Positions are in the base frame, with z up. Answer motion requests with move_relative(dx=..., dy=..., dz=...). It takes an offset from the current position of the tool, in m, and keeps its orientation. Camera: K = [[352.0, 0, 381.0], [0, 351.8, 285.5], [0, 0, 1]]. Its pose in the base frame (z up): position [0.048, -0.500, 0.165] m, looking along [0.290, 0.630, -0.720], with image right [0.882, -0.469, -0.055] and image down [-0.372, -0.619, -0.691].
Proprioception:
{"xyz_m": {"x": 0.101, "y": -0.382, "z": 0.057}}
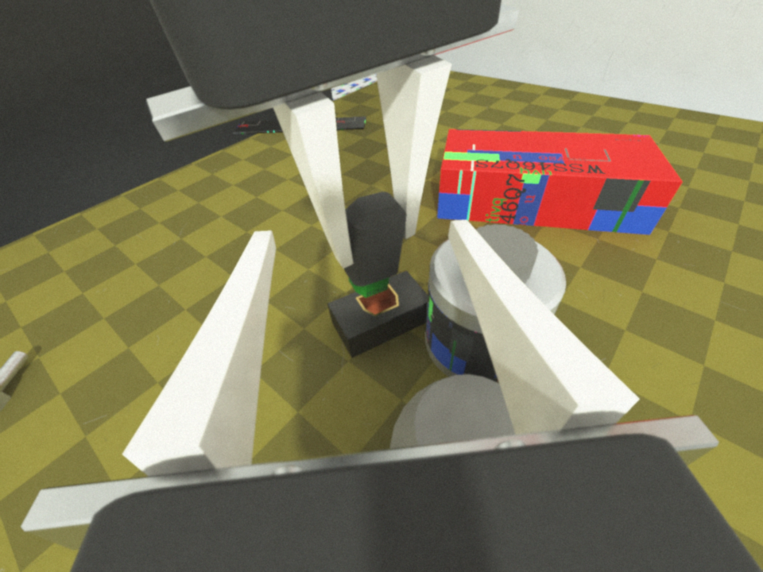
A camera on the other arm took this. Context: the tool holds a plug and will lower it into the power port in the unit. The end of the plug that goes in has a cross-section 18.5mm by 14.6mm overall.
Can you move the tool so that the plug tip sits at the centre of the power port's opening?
move_relative(dx=0.004, dy=-0.002, dz=-0.013)
